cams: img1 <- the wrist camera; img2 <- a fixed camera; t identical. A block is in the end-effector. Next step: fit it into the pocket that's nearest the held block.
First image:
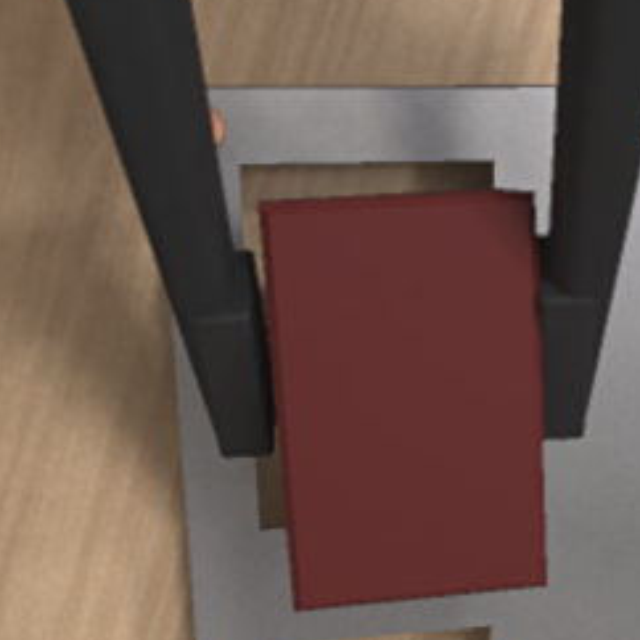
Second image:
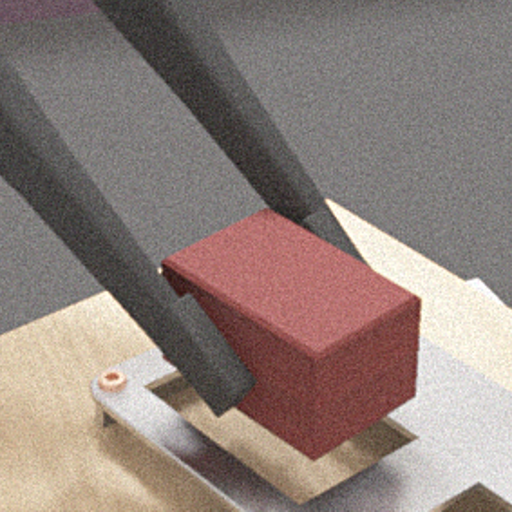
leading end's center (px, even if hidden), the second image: (287, 381)
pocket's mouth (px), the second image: (279, 411)
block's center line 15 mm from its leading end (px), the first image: (399, 389)
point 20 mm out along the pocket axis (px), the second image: (285, 335)
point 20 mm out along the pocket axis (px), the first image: (398, 370)
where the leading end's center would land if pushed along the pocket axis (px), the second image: (285, 415)
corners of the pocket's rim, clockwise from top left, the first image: (239, 163), (494, 159), (496, 512), (259, 530)
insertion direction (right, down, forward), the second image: [-0.08, 0.89, 0.45]
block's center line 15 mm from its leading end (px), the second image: (289, 324)

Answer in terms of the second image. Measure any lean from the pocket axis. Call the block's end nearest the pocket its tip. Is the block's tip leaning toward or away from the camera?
It's leaning away from the camera.

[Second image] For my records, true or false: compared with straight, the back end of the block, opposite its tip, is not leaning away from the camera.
True
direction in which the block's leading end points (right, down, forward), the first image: [-0.15, -0.24, 0.96]

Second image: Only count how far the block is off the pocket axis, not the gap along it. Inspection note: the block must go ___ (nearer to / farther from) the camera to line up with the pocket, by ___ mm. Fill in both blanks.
Farther from, 1 mm

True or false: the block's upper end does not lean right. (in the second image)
true

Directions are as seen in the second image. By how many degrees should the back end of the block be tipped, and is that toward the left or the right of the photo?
2°, toward the right.
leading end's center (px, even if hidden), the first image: (386, 370)
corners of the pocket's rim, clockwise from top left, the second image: (141, 386), (262, 329), (420, 437), (299, 504)
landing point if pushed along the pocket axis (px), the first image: (376, 360)

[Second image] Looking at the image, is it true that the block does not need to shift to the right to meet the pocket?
Yes

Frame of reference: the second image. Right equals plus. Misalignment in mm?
1 mm
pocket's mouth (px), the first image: (374, 348)

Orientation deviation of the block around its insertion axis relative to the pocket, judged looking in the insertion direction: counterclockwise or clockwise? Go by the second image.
counterclockwise

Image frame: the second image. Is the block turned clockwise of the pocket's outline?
No.

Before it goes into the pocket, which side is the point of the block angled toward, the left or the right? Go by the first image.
It's angled toward the right.

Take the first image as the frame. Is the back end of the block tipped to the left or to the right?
left
